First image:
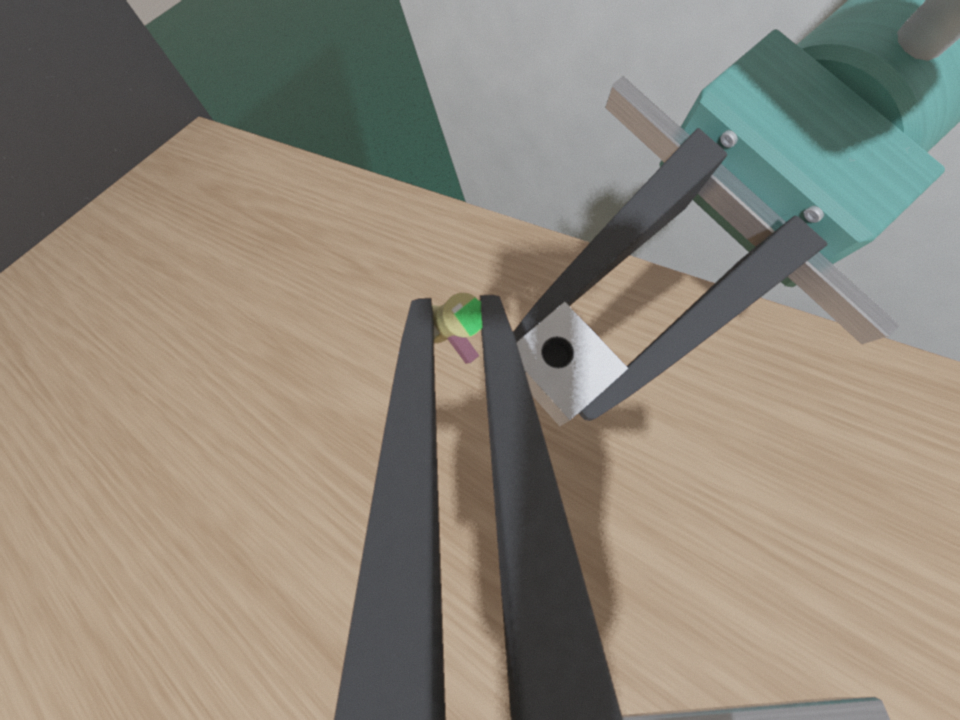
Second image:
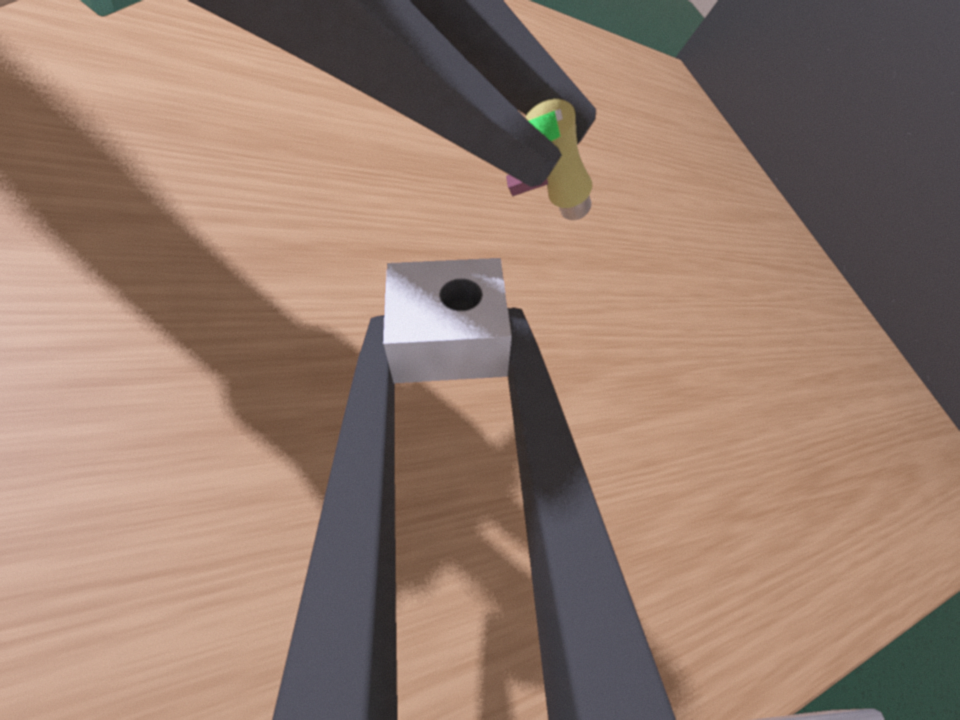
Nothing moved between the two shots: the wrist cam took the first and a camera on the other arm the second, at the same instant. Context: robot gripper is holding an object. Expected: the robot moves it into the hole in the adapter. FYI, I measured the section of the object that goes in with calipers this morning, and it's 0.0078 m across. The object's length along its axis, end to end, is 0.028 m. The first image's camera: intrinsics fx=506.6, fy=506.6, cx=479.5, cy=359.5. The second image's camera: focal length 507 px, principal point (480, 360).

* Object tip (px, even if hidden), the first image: (427, 327)
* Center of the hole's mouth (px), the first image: (557, 352)
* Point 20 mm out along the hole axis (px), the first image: (571, 332)
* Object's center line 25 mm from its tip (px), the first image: (459, 316)
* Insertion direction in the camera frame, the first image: [-0.02, 0.23, 0.97]
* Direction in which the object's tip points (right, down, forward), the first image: [-0.40, 0.04, 0.92]
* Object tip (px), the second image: (575, 207)
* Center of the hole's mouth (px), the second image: (461, 294)
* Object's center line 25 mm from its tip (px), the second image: (552, 133)
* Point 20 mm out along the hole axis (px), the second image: (458, 224)
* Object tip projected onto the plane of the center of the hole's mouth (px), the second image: (574, 215)
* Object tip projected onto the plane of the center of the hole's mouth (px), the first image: (428, 329)

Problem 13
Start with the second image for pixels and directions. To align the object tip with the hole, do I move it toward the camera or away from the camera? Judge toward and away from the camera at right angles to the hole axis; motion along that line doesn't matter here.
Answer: Toward

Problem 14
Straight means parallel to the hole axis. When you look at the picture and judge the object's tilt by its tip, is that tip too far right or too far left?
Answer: The tip is too far right.

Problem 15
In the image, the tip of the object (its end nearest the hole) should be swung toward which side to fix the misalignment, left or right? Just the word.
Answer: left

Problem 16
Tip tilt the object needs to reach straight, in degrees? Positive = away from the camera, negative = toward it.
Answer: -14.8°

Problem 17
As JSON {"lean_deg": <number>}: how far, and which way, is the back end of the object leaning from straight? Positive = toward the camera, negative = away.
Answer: {"lean_deg": 14.8}

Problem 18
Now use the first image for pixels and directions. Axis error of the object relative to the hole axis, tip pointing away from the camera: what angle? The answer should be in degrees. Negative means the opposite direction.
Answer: 6.4

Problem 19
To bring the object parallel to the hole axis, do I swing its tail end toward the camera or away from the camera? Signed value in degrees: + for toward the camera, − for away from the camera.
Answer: -6.4
